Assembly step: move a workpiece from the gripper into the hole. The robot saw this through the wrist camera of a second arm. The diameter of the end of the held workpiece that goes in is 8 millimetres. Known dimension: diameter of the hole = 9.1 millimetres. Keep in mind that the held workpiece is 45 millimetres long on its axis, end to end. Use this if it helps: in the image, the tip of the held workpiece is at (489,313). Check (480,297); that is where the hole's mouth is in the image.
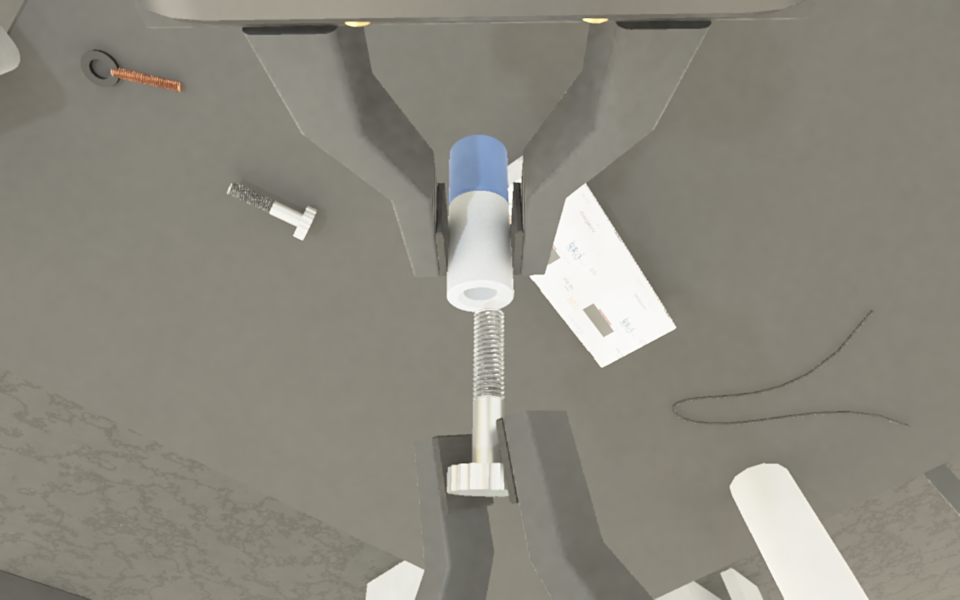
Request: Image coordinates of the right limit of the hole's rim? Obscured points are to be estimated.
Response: (497,297)
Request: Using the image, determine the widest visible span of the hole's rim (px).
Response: 34 px
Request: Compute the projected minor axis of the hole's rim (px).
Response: 15 px
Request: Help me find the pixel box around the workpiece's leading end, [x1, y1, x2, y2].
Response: [474, 307, 503, 318]
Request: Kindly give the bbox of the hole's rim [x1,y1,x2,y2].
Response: [463, 289, 497, 305]
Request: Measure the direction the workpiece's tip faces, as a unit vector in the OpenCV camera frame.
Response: [0.01, -0.91, 0.42]
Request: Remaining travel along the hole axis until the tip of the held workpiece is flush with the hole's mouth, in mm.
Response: 4.0 mm
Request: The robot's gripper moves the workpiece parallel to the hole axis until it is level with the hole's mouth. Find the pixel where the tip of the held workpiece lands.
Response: (488,300)
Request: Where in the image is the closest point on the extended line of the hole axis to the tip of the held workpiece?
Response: (480,311)
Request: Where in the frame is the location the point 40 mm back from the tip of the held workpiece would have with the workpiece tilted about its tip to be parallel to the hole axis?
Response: (492,467)
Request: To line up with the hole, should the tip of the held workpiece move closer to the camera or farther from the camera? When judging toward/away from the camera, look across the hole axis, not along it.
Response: Closer
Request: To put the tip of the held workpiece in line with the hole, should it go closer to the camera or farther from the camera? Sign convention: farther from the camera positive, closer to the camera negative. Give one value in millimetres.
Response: -1.4
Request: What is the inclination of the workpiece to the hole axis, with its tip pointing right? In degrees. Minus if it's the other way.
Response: 1
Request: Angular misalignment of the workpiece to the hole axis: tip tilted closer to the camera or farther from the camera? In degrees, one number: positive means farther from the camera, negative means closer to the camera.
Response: -3
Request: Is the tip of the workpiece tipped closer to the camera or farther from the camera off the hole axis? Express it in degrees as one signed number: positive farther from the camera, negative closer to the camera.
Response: -3
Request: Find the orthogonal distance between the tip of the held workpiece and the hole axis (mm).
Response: 2.6 mm
